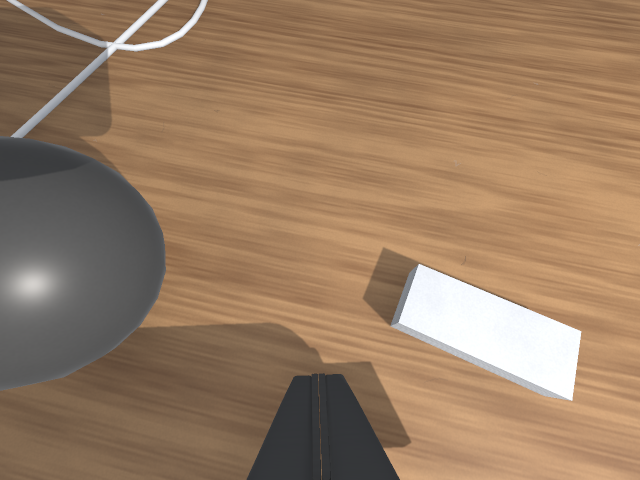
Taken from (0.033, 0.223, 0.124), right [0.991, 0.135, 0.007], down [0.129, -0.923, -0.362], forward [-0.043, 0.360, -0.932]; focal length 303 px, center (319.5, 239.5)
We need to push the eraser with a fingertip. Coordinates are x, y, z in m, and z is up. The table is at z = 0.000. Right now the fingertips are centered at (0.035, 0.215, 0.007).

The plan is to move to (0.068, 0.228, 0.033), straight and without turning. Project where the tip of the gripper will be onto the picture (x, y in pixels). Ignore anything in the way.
(443, 357)

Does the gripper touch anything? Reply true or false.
false

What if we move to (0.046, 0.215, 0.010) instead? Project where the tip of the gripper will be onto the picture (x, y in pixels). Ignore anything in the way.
(353, 389)

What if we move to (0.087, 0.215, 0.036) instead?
(525, 423)

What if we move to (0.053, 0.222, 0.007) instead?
(373, 368)
